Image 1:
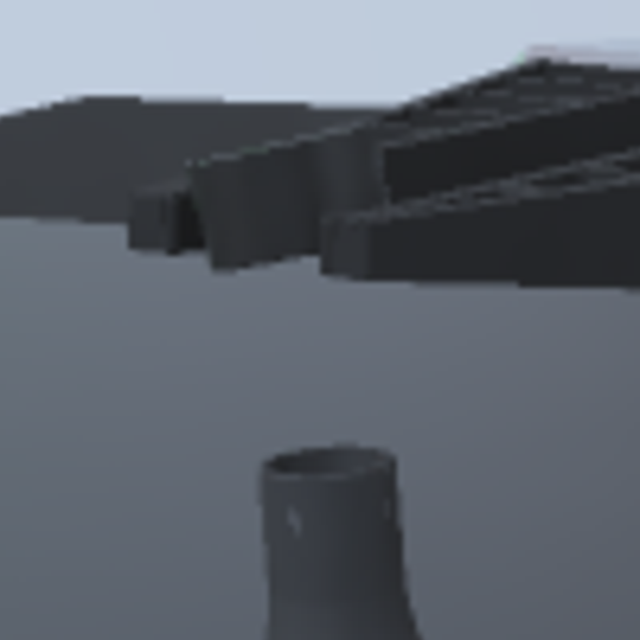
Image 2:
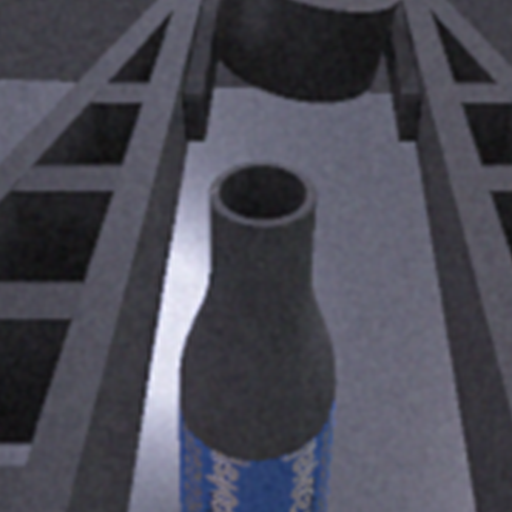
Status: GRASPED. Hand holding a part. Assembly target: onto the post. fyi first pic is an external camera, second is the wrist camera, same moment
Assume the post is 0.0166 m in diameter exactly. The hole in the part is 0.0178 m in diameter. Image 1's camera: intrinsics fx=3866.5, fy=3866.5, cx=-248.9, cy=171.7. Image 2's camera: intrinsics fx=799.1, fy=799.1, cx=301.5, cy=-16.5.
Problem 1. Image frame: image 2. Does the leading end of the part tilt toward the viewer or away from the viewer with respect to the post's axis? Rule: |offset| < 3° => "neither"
neither

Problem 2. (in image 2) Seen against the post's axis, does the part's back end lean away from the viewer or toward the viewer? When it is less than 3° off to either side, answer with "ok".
ok

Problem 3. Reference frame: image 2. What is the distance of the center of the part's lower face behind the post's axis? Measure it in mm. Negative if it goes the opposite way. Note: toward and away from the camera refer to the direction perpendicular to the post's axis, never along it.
-3.3

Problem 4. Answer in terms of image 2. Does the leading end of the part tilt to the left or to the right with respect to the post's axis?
left

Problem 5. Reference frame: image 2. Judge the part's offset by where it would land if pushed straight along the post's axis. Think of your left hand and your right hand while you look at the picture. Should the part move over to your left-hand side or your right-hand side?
It should move over to the left-hand side.

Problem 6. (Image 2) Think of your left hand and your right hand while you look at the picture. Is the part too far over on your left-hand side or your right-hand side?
It's too far over on the right-hand side.
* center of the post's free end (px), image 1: (326, 461)
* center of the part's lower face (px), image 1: (303, 252)
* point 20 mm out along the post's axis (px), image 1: (312, 299)
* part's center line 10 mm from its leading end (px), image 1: (285, 172)
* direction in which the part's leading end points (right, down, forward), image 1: [0.22, 0.97, 0.00]
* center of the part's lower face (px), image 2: (294, 58)
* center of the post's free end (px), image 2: (263, 191)
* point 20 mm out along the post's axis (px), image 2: (266, 77)
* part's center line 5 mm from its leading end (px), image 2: (302, 26)
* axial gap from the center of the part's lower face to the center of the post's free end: 24.9 mm
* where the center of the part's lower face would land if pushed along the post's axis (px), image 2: (287, 206)
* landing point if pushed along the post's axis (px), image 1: (320, 452)

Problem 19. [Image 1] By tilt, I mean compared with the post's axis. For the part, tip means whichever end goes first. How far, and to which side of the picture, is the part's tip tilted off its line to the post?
8° to the right

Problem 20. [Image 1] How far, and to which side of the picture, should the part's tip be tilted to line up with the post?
8° to the left
